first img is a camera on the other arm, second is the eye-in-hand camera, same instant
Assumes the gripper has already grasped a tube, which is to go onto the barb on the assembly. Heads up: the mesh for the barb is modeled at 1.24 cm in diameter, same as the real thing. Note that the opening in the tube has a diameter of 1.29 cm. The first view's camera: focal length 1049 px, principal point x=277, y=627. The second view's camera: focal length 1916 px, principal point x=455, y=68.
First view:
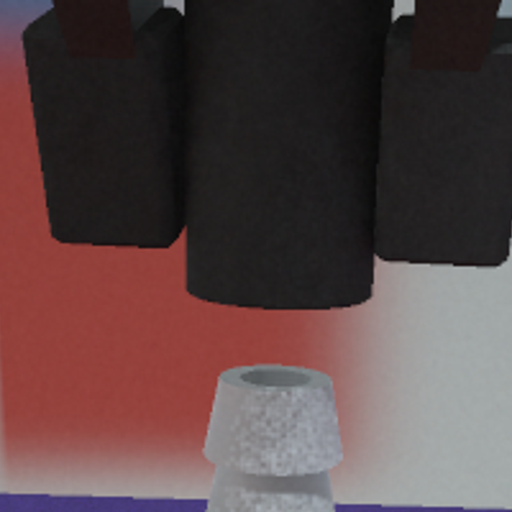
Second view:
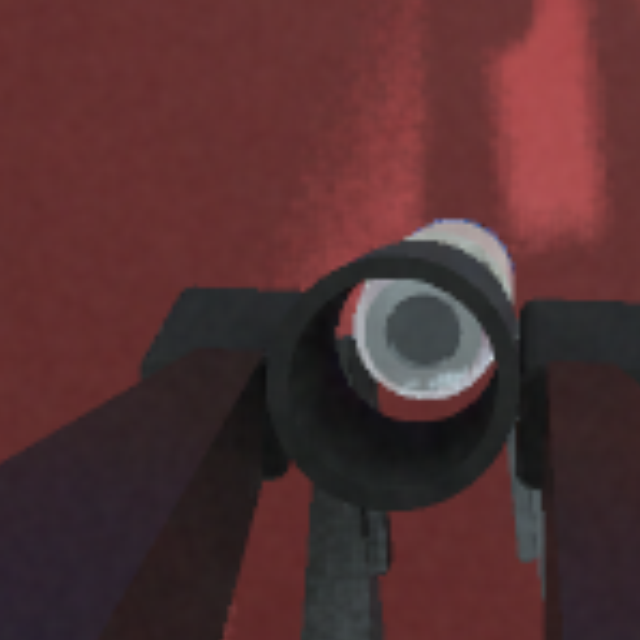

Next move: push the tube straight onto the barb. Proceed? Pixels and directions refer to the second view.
Yes. It's lined up and straight, so push it straight on.
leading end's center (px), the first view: x=278, y=293
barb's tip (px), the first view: x=275, y=377
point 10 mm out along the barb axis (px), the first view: x=280, y=256
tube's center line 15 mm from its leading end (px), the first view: x=285, y=92
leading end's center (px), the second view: x=418, y=339
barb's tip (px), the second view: x=422, y=332
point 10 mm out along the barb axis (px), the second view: x=416, y=342
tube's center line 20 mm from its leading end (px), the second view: x=404, y=363
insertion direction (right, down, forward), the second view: [0.03, 0.06, 1.00]
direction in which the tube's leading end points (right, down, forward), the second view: [0.03, 0.06, 1.00]
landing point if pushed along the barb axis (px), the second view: x=422, y=332
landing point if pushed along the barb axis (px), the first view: x=275, y=377

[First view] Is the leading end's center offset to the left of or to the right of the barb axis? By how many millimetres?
0.0 mm
